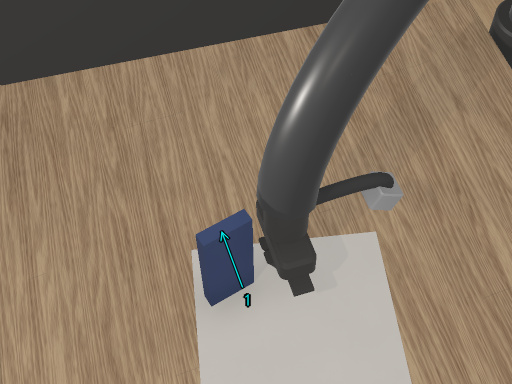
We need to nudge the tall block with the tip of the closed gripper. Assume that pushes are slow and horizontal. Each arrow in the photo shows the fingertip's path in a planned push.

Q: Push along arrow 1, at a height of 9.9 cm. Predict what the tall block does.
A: It starts to tip over.
